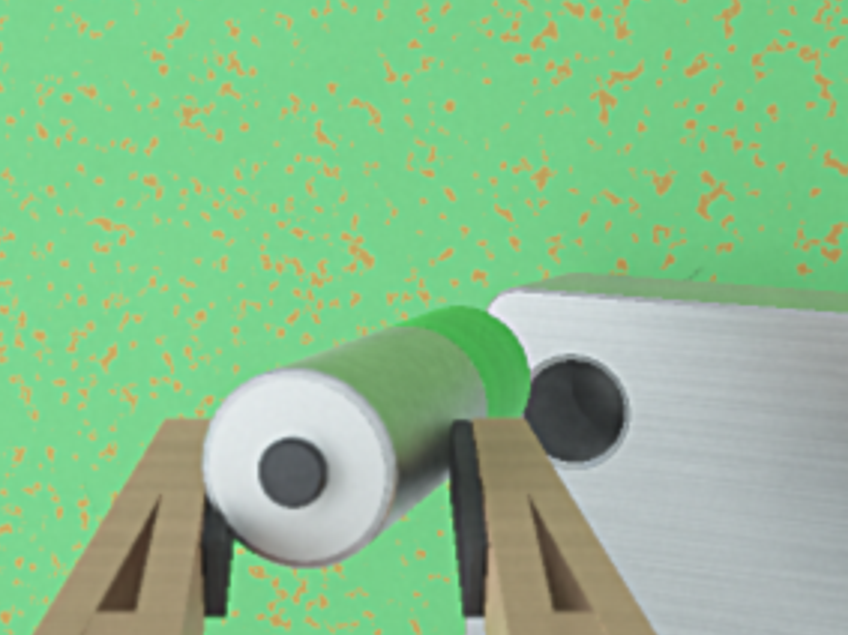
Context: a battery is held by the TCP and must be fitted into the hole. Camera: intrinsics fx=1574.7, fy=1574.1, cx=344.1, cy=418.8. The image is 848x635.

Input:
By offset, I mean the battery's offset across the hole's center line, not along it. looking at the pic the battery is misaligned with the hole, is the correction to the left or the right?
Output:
to the left
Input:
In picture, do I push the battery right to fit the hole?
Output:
No
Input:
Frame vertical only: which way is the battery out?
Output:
Toward the top
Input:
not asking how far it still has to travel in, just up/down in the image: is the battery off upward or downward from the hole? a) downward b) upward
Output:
b
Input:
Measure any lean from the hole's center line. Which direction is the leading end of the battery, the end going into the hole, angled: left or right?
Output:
left
